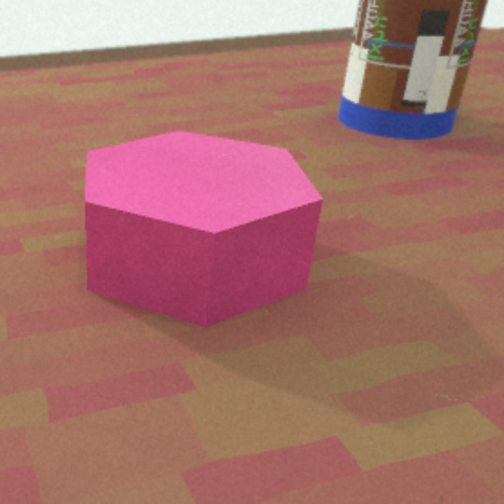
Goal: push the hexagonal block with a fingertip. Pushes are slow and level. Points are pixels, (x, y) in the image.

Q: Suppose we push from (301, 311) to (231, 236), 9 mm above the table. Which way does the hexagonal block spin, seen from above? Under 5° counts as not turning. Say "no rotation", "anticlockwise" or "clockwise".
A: anticlockwise
